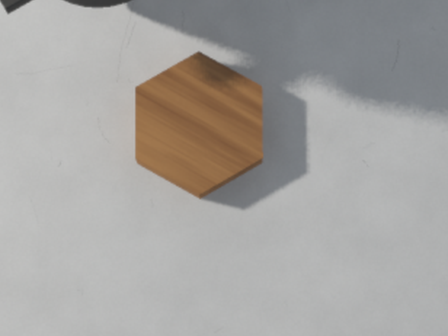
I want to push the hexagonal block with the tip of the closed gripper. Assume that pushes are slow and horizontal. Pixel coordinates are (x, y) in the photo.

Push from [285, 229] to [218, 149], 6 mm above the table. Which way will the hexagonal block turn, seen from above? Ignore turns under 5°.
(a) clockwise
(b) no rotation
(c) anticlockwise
b
